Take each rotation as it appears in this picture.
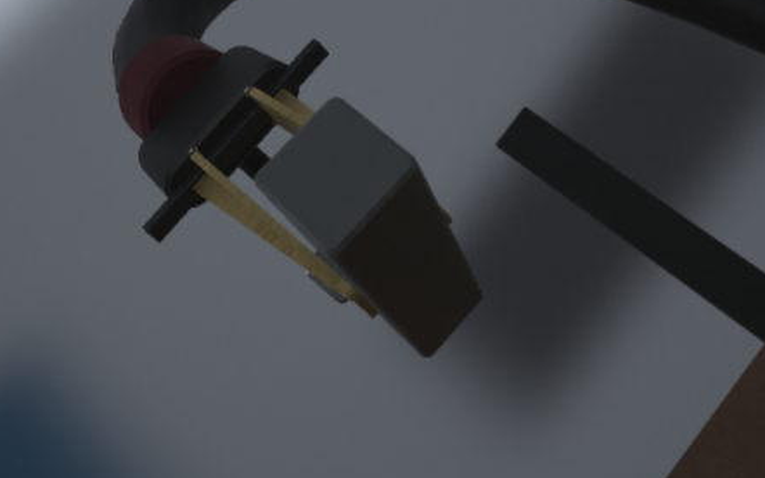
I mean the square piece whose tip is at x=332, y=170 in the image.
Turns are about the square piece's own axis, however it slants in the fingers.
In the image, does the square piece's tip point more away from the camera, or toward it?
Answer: toward
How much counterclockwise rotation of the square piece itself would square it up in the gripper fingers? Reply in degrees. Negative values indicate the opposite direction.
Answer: 3
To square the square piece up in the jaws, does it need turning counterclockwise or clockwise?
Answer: counterclockwise
